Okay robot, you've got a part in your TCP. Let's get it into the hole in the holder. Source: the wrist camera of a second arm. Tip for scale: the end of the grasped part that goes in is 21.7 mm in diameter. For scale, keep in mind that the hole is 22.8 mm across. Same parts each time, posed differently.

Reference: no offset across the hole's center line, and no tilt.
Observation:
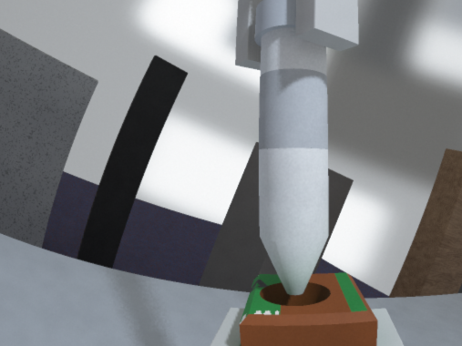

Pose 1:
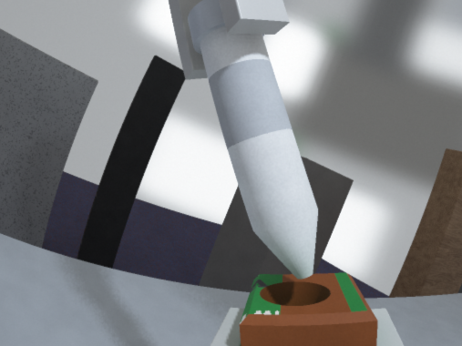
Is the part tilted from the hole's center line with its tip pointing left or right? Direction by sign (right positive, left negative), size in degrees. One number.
18
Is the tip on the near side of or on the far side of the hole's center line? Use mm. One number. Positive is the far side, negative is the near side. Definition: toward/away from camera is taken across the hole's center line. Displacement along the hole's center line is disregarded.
1.1
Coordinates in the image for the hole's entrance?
(295, 292)
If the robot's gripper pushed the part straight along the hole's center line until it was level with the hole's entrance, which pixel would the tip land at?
(305, 291)

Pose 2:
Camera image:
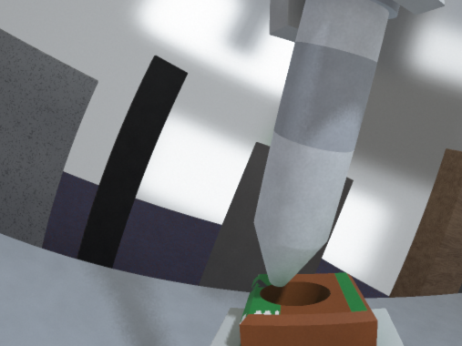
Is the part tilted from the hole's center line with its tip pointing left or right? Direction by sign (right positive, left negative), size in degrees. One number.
-13
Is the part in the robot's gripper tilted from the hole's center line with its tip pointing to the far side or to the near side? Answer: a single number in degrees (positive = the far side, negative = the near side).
18
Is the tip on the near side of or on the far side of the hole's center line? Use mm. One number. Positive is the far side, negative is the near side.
-4.1
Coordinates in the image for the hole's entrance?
(295, 292)
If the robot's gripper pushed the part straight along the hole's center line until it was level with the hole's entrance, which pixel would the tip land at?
(278, 297)

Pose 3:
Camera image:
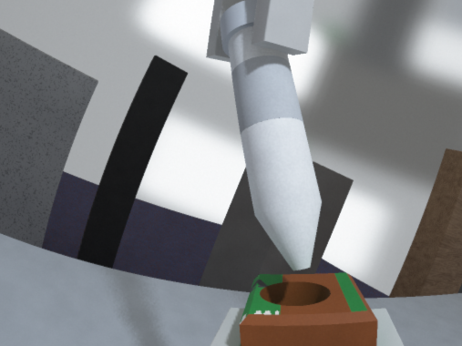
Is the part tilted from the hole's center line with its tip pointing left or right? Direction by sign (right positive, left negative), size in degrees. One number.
12
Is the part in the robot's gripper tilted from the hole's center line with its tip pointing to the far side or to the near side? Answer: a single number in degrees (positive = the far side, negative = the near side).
-13
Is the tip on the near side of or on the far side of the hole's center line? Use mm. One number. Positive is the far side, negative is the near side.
-2.5
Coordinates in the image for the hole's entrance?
(295, 292)
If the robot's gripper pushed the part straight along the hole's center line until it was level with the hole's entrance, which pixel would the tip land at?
(302, 295)

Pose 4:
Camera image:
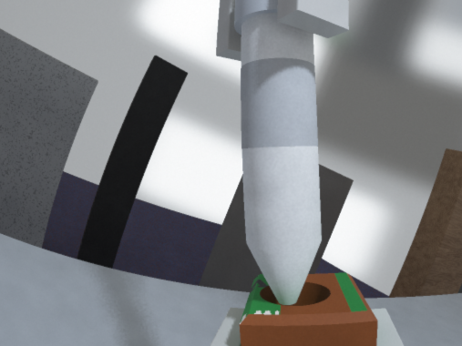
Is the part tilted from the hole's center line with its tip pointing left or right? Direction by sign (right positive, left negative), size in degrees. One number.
2
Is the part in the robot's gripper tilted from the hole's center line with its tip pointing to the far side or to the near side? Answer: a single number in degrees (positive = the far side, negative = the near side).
2
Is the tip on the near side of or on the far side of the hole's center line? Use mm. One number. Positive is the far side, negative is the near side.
-8.3
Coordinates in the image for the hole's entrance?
(295, 292)
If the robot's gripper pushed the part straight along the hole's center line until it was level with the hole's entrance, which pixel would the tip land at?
(287, 302)

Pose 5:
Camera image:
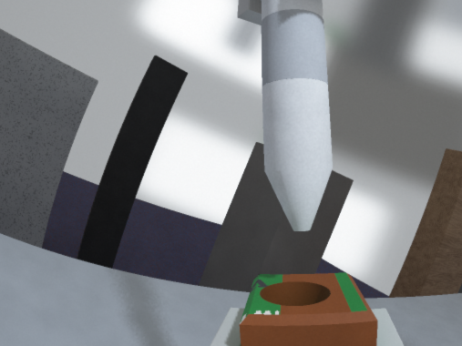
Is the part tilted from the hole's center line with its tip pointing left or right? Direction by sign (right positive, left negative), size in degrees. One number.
2
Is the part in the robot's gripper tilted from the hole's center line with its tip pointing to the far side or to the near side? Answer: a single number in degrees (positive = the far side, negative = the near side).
-1
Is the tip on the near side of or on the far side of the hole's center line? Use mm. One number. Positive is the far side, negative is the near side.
1.8
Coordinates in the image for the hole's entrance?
(295, 292)
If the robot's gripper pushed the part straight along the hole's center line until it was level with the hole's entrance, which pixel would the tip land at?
(302, 290)
